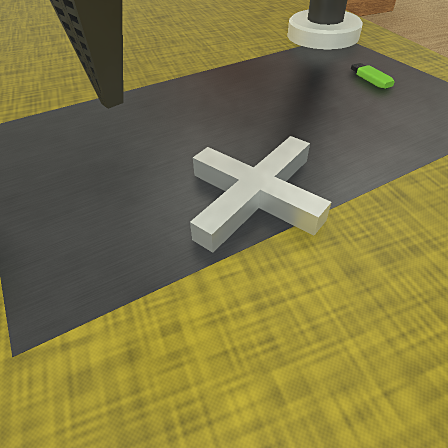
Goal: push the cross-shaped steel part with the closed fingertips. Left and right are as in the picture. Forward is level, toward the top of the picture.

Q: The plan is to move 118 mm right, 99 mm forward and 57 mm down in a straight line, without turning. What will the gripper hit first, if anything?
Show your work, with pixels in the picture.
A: Path of the gripper's tip: (112, 103) to (311, 106)
Height above the table: 85 mm to 28 mm
Nothing is in the way.
Answer: Nothing
